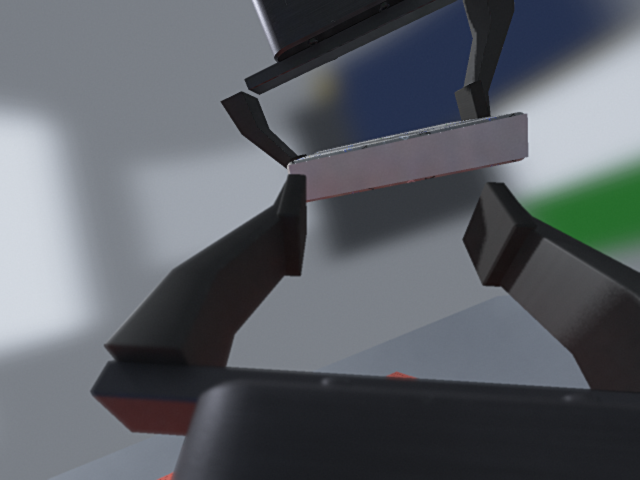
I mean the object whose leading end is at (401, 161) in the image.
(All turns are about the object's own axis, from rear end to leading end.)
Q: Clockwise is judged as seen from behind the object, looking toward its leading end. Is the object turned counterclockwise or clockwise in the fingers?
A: Counterclockwise
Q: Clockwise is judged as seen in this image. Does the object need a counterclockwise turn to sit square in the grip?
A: Yes
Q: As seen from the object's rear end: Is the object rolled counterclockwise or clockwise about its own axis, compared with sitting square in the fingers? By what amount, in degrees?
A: Counterclockwise, 10°
